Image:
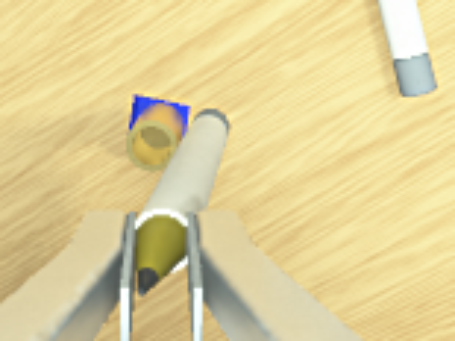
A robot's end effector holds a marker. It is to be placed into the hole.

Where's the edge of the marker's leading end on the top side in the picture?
(211, 110)
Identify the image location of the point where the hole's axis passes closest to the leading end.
(146, 156)
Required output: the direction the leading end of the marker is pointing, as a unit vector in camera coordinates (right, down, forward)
[0.14, -0.16, 0.98]
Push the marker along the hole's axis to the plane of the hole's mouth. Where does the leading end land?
(212, 117)
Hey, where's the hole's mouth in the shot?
(151, 146)
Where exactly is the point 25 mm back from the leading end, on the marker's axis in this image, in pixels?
(204, 142)
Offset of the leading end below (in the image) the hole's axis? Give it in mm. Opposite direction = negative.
-10.9
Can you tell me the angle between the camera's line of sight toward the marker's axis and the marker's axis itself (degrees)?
12
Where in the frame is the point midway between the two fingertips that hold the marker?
(161, 237)
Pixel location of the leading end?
(211, 126)
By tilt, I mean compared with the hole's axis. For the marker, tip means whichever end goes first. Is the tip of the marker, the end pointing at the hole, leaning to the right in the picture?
Yes
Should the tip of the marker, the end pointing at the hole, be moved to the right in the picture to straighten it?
No
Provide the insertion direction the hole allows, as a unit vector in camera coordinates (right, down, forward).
[0.10, -0.18, 0.98]
